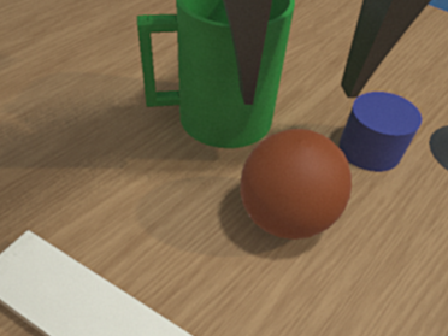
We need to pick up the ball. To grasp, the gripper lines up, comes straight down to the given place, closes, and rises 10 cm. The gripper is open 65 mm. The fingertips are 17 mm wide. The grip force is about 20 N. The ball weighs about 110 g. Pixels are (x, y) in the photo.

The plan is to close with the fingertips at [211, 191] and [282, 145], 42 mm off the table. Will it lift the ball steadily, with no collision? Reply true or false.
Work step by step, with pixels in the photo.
Way in: a finger hits the ball at [297, 129].
Answer: false
